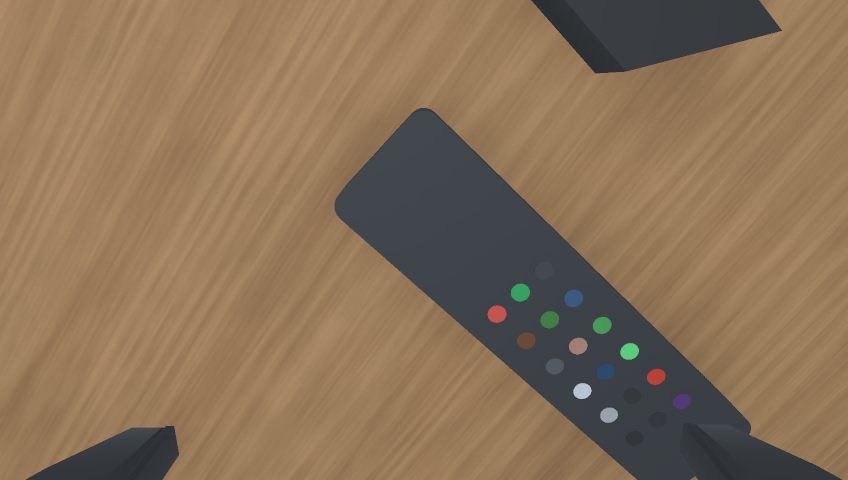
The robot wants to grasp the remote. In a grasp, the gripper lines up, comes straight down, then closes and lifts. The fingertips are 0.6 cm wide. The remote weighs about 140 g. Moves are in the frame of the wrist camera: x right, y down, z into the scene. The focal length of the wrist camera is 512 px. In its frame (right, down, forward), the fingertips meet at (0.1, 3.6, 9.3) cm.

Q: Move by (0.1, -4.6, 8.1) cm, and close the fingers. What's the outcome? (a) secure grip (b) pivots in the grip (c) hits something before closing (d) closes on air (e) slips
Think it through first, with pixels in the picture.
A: Open fingertips: (294, 211) and (562, 209)
Their height above the table: 2.6 cm
Way in: clear.
Between the pads: nothing. They close 0.6 cm short of it.
Answer: d

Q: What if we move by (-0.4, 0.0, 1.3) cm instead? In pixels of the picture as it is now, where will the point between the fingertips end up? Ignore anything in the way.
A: (409, 413)

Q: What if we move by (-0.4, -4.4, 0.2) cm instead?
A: (404, 194)

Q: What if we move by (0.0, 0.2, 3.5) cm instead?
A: (427, 389)
